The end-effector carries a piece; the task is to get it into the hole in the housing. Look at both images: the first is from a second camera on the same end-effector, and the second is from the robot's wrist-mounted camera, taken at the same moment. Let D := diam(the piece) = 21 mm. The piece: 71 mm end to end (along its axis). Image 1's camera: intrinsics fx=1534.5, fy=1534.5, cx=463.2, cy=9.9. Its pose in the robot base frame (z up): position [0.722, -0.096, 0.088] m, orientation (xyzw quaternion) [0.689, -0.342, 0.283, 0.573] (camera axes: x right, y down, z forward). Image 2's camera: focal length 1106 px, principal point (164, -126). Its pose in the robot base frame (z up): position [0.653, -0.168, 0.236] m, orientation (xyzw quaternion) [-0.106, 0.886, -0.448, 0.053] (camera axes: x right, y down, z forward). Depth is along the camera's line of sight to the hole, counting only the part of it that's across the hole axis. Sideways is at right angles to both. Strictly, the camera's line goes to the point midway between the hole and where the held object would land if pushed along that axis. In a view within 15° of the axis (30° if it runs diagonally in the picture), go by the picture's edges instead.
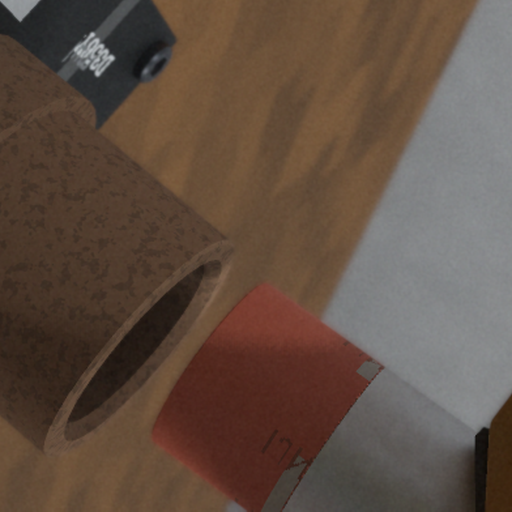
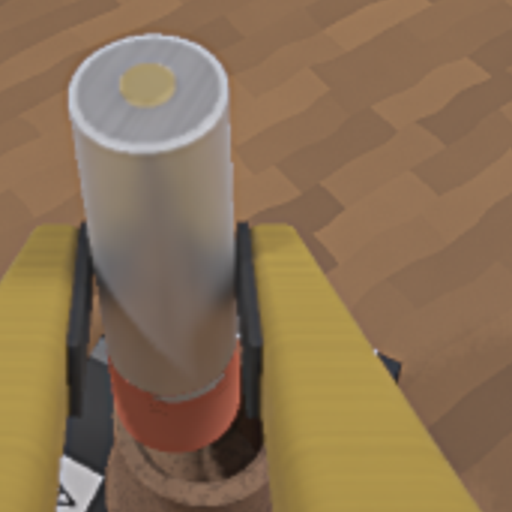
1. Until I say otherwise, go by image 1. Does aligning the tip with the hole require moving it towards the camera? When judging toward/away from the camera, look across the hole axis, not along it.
No
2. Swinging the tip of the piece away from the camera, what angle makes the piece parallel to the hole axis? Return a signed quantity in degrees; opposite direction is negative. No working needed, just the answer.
0
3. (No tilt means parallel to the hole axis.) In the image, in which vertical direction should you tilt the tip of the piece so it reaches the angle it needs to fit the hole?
Up
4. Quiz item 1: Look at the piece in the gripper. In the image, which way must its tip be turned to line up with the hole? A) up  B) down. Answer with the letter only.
A
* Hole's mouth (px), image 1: (145, 349)
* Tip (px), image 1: (209, 359)
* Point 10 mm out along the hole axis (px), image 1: (212, 406)
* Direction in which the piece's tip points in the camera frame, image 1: [-0.82, -0.54, 0.16]
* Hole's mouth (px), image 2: (202, 410)
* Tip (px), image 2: (177, 391)
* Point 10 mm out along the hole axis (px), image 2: (203, 378)
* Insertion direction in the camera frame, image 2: [0.00, 0.81, 0.59]
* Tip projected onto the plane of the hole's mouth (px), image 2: (176, 412)
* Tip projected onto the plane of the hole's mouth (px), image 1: (163, 321)
